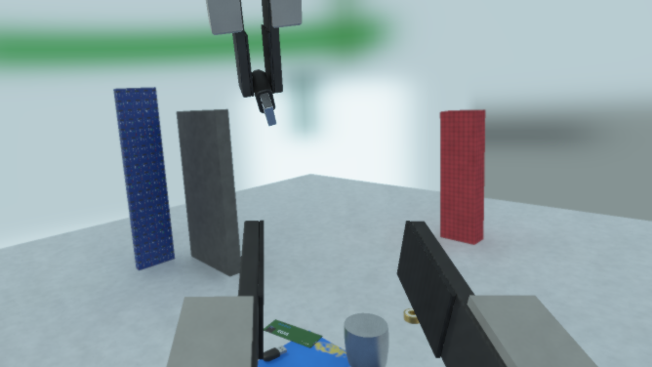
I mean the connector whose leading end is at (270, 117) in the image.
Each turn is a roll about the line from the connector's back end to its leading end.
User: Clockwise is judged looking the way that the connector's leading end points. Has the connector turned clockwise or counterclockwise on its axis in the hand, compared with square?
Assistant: Clockwise
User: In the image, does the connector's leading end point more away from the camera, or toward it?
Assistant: Toward
